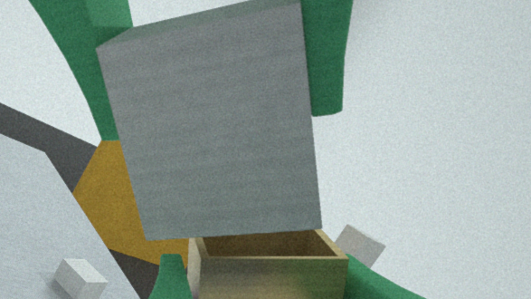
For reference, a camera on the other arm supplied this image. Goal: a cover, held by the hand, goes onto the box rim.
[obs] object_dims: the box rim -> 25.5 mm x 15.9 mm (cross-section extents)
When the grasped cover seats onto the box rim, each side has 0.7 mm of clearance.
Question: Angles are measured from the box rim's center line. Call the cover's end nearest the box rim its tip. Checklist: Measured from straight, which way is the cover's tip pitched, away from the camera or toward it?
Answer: The tip is pitched 8° away from the camera.
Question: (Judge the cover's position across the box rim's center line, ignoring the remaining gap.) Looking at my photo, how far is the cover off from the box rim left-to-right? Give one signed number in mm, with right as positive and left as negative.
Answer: -5.6 mm
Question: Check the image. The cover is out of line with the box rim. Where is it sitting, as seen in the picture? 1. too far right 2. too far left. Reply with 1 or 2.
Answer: 2
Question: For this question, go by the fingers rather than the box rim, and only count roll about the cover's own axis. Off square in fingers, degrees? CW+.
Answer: -5°
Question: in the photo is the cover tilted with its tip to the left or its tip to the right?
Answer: right
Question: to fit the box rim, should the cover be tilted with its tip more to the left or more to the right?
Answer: left
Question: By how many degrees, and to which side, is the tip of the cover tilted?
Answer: 12° to the right
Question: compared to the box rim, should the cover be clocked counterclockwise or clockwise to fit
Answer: counterclockwise
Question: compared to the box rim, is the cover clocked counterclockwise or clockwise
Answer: clockwise
